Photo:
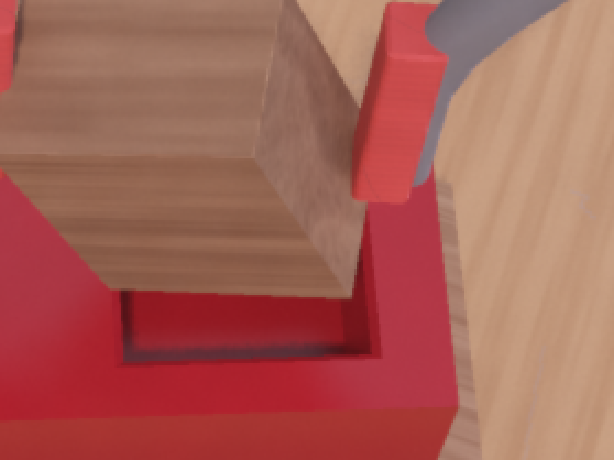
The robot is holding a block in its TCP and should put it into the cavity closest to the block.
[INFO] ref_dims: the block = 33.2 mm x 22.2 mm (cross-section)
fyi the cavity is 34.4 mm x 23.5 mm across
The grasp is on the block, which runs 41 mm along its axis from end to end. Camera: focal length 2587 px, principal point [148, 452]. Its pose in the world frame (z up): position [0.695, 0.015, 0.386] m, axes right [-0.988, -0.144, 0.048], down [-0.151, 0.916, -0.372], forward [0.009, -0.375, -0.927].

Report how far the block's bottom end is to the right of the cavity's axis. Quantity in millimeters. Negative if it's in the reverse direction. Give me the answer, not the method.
-1.5
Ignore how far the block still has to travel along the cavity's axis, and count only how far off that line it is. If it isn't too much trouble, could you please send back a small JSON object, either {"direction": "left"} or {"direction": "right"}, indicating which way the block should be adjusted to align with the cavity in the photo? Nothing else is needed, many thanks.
{"direction": "right"}
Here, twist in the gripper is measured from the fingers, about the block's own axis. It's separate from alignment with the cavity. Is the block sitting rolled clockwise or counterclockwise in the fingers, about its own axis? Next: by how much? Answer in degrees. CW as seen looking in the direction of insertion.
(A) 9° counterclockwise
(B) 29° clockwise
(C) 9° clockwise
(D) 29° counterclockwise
C
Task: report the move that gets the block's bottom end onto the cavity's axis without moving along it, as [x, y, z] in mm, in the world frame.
[-1.6, -3.3, 0.0]
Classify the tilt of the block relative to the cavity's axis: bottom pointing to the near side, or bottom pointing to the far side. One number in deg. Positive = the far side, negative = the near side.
5
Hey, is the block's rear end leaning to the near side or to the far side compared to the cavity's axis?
near side
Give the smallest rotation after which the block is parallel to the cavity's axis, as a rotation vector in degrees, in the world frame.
[4, -22, 0]
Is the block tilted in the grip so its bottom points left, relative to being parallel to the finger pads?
no
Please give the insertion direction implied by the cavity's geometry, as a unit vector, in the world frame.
[0.00, 0.00, -1.00]
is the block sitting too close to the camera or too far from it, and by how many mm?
too close to the camera, 3.3 mm
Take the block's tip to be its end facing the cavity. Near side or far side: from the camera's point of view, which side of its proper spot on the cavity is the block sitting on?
Near side
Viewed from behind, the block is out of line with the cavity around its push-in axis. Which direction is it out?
Clockwise
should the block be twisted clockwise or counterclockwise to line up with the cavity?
counterclockwise
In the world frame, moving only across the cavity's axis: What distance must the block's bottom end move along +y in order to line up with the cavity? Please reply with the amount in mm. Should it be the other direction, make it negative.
-3.3
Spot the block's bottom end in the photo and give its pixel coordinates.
[242, 215]
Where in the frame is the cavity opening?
[243, 277]
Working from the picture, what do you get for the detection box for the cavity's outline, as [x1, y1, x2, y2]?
[115, 199, 372, 358]
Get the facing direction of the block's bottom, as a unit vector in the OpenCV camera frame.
[0.33, 0.33, 0.88]
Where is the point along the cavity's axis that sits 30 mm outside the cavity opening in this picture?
[262, 176]
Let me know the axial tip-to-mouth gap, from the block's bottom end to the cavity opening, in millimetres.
24.8 mm
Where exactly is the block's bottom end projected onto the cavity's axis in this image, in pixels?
[258, 195]
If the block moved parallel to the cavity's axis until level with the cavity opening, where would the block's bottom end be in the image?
[228, 296]
